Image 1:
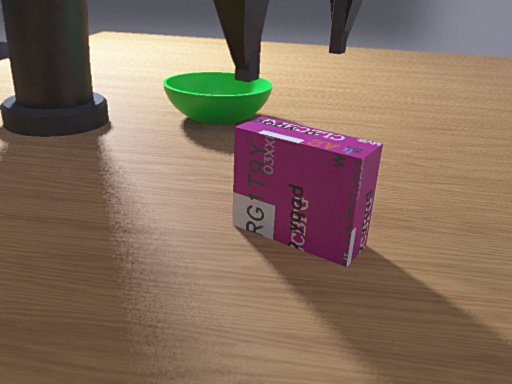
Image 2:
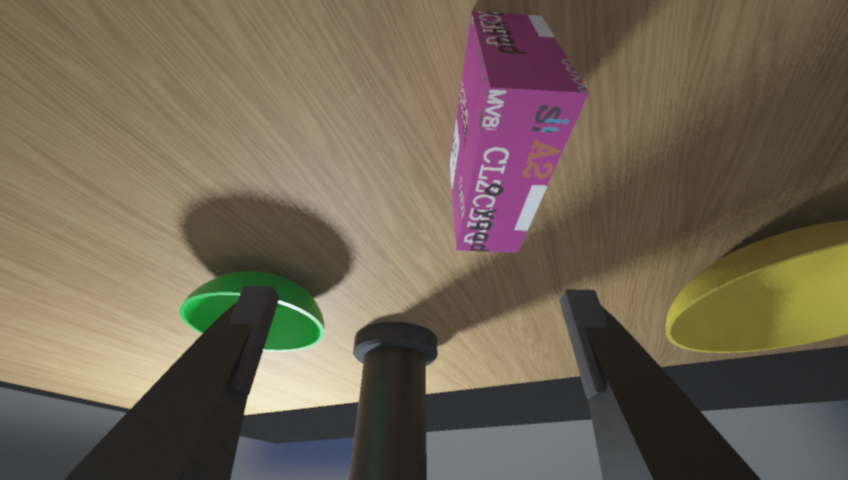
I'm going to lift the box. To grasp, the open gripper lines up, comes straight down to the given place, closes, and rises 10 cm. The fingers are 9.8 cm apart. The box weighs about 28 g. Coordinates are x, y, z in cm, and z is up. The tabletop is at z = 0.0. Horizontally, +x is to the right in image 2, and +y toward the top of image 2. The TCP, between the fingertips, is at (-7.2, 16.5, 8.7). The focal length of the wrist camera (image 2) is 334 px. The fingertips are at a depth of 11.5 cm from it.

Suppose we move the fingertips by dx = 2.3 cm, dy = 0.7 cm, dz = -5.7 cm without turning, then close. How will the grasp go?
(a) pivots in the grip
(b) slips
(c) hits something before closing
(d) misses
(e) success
e

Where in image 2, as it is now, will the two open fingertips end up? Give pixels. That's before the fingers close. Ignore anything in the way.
(362, 167) and (587, 170)

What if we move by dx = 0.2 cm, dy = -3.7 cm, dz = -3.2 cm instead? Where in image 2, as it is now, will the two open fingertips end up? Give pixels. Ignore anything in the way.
(325, 271) and (525, 274)

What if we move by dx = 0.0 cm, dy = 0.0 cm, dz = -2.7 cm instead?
(296, 232) and (544, 235)

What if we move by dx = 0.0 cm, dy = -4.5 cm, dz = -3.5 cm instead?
(326, 277) and (516, 279)

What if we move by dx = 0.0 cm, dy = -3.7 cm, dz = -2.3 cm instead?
(317, 289) and (524, 291)

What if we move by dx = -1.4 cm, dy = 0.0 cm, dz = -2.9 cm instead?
(261, 227) and (507, 230)

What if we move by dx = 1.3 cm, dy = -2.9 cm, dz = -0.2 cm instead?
(333, 323) and (569, 325)

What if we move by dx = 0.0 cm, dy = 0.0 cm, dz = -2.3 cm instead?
(293, 239) and (545, 242)

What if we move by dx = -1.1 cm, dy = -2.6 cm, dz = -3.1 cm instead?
(290, 261) and (502, 263)
